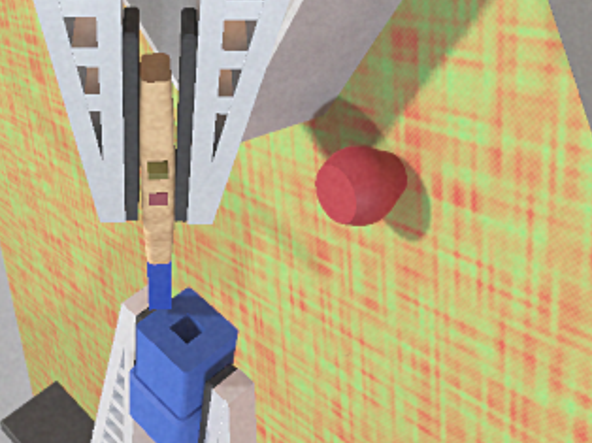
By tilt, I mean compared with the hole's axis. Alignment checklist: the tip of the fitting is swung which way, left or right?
right

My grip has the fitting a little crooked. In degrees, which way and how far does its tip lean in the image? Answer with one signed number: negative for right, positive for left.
-2°

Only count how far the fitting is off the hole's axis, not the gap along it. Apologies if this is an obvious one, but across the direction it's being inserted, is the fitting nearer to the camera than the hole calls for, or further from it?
further

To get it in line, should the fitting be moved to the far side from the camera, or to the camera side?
To the camera side, 5 mm.

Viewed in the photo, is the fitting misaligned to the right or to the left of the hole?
Left
